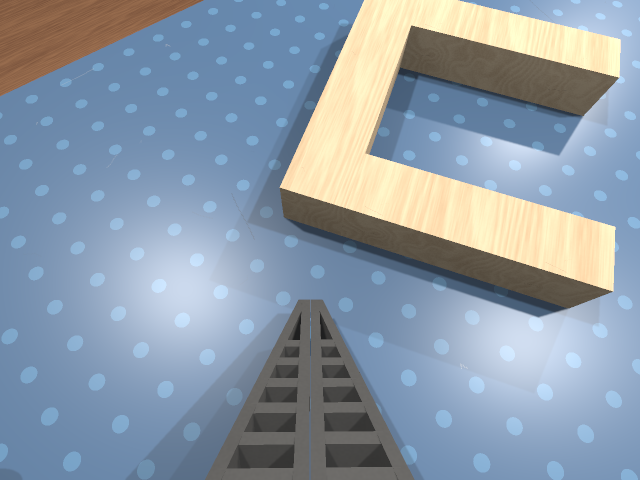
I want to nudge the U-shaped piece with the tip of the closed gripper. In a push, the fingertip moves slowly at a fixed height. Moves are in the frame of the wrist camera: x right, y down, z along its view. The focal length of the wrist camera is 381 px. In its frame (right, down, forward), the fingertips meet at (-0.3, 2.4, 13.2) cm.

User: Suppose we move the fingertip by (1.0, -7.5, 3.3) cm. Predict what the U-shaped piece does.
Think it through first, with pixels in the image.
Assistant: The push goes from (310, 309) to (335, 122).
In the image, it goes mostly up.
The center of mass is at (434, 117).
The push's line passes left of the center of mass.
Pushing up, left of the center of mass, turns it clockwise.
Answer: It slides, and turns clockwise by about 20° (seen from above).
